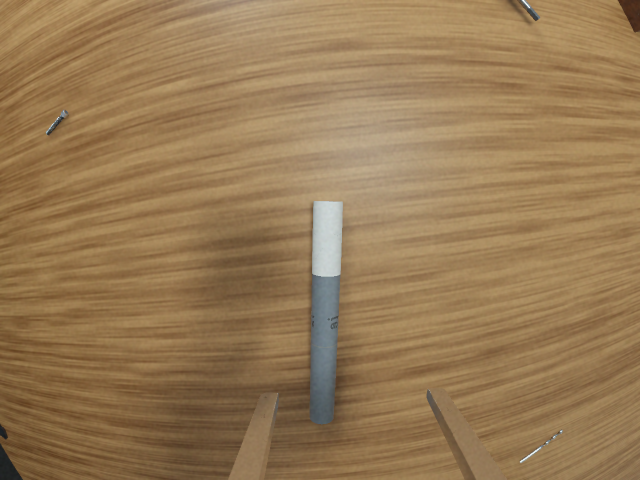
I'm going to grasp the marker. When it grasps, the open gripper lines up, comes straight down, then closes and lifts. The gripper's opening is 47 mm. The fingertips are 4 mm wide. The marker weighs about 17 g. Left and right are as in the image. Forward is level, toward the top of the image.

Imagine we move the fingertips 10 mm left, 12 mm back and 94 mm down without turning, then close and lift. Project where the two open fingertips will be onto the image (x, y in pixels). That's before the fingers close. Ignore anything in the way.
(282, 322) and (362, 322)

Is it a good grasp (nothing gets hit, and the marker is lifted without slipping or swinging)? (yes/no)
yes
